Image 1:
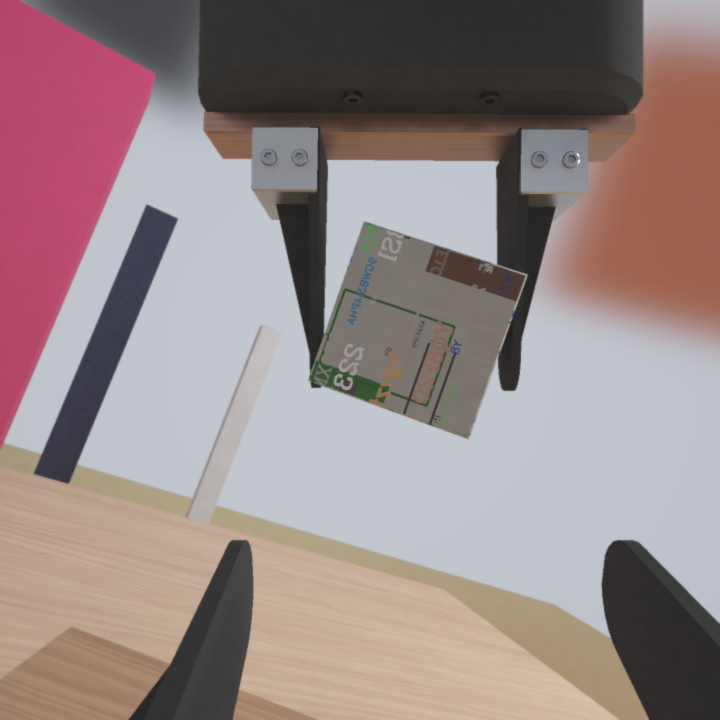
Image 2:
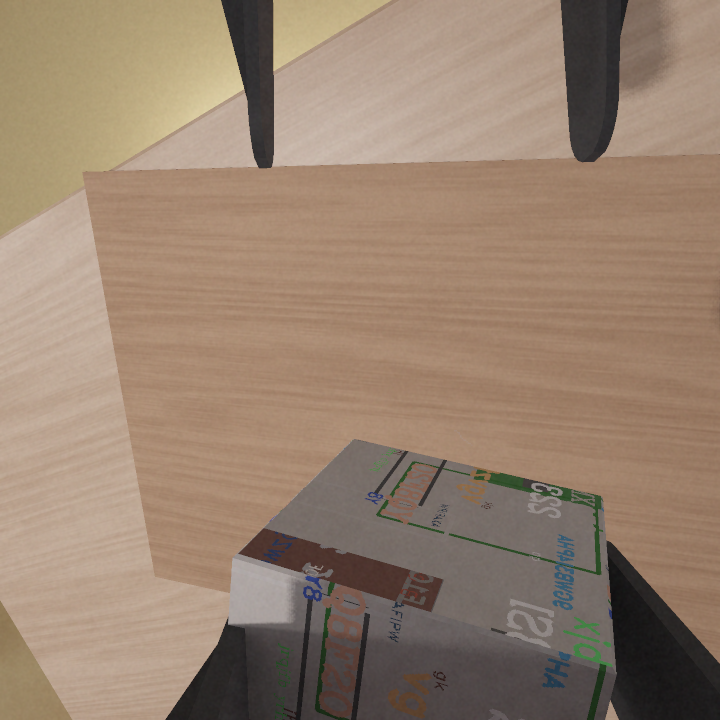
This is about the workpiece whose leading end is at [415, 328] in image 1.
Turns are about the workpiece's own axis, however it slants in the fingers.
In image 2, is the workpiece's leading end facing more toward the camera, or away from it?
toward

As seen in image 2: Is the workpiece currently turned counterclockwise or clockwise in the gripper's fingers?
clockwise
